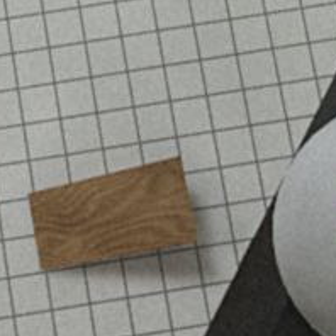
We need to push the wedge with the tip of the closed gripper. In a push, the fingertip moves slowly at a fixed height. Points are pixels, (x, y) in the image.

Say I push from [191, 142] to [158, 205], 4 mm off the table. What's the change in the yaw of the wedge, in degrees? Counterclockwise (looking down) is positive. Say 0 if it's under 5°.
-18
